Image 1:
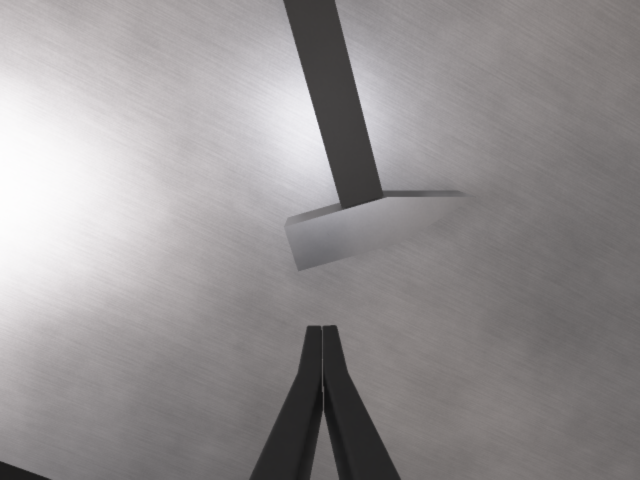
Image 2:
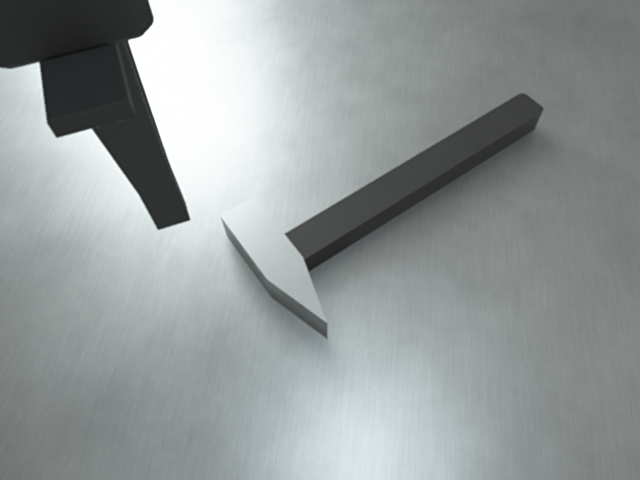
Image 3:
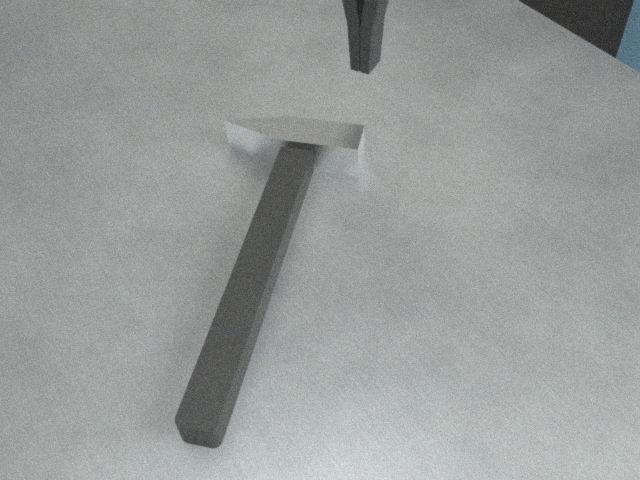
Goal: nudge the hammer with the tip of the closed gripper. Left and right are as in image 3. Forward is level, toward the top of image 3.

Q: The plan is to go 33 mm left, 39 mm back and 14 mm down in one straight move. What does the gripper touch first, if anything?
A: Nothing
